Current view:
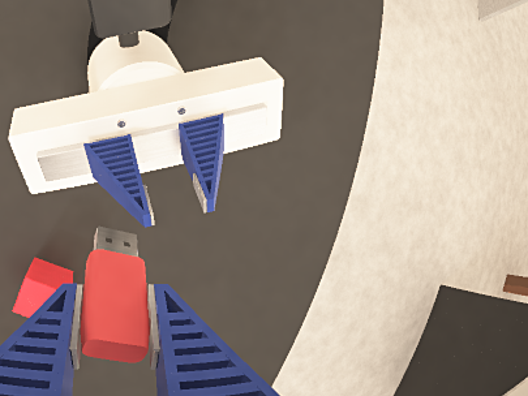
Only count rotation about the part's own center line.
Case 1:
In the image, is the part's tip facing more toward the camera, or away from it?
Away
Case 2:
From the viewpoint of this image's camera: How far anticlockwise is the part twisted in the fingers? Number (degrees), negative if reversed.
-16
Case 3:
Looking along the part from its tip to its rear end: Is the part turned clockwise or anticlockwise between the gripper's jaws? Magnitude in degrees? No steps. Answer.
Anticlockwise, 16 degrees
